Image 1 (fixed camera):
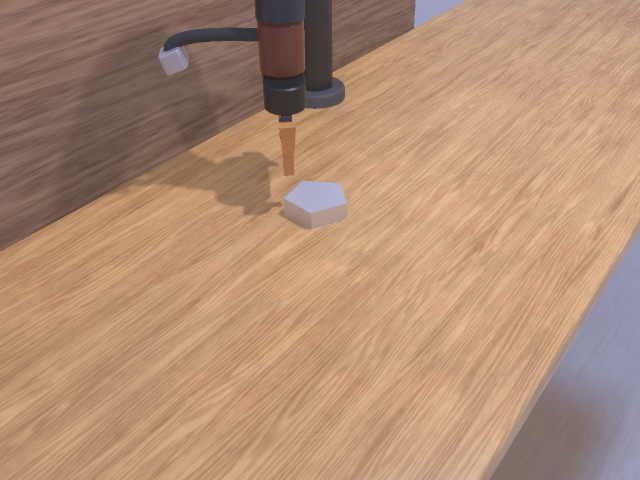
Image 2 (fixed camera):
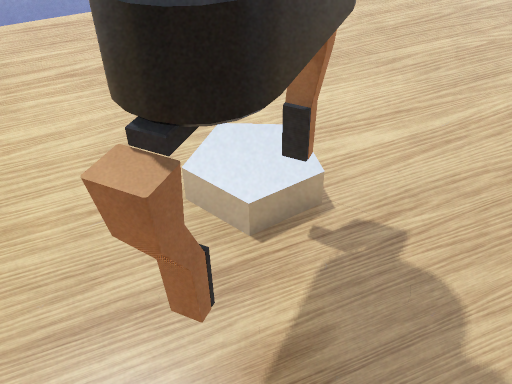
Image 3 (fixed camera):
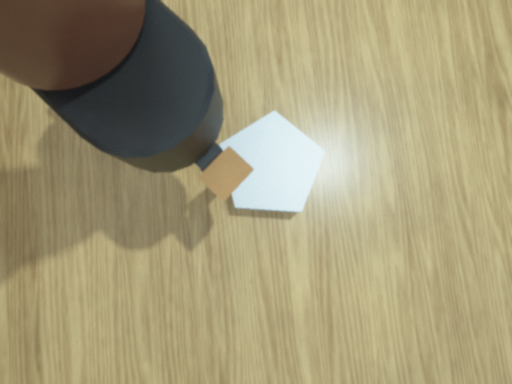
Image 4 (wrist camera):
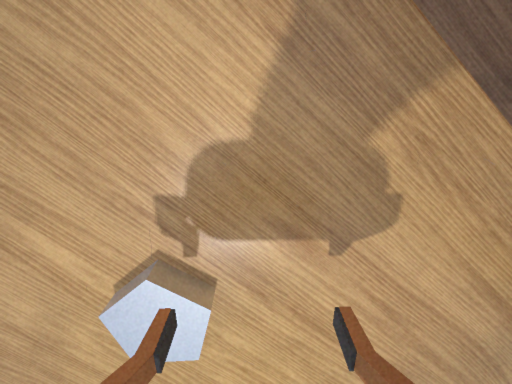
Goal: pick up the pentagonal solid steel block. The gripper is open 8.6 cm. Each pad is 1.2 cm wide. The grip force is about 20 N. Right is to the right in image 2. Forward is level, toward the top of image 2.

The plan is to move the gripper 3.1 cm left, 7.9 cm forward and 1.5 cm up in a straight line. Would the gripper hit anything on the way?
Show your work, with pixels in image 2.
Path of the gripper's tip: (253, 218) to (190, 87)
Height above the table: 4.3 cm to 5.8 cm
Nothing is in the way.
Answer: No.
